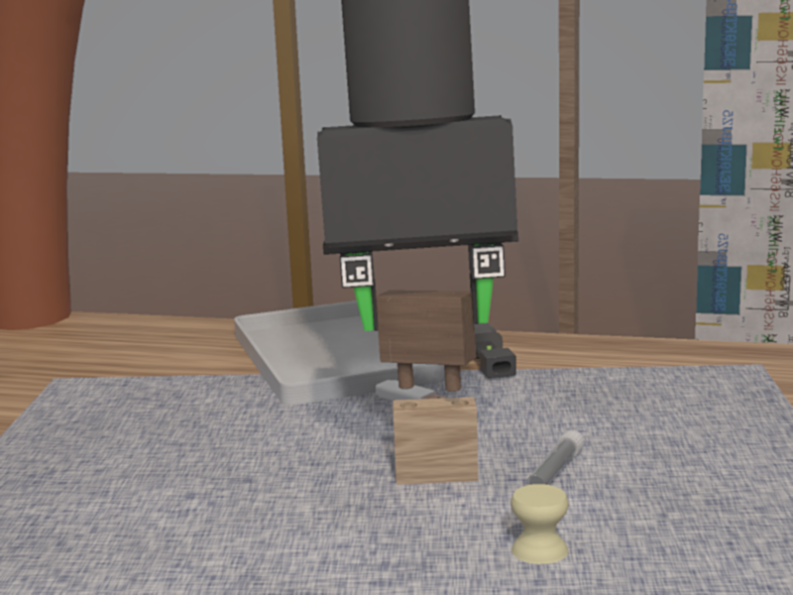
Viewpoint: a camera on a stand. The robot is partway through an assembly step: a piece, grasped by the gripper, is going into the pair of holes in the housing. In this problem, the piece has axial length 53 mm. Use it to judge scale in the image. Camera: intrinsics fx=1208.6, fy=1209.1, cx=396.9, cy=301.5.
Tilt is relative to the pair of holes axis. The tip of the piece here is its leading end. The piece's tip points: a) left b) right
b

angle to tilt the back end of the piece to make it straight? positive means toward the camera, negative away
+5.6°

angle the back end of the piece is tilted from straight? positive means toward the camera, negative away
-5.6°

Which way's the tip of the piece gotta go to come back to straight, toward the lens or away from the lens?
Away

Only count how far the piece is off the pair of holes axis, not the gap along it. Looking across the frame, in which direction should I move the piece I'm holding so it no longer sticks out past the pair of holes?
To the right.

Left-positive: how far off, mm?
2.2 mm

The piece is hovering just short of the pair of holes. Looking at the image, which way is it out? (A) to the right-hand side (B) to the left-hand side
B

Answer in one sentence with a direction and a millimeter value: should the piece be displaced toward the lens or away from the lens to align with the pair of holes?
It should be displaced 6.4 mm toward the lens.
